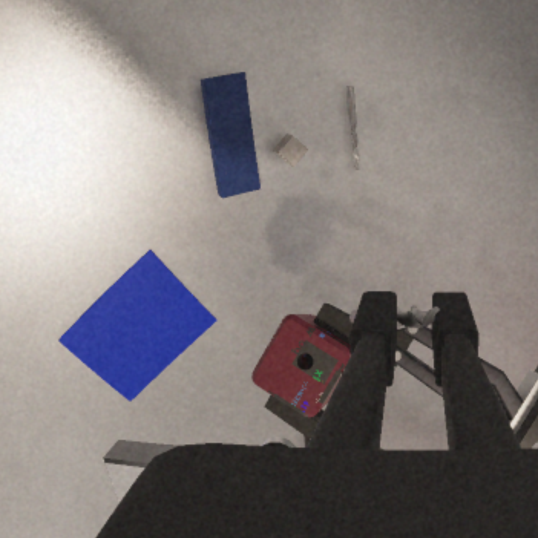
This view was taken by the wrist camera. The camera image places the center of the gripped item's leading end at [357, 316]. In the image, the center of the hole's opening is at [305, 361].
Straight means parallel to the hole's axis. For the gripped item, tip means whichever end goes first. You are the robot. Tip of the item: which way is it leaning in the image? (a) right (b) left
b
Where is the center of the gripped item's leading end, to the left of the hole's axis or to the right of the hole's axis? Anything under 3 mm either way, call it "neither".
right
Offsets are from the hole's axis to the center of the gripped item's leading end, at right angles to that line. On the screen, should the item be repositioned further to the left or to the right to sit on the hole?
It should be repositioned further to the left.
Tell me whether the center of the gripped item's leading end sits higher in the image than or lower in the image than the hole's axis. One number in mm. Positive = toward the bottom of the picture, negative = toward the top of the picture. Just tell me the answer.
-20
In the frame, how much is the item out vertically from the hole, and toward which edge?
20 mm, toward the top edge
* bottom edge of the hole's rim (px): [305, 369]
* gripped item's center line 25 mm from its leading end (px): [373, 316]
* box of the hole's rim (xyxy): [296, 353, 313, 369]
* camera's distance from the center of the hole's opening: 23.4 cm
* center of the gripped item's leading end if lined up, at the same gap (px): [295, 365]
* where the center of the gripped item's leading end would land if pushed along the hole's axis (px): [361, 316]
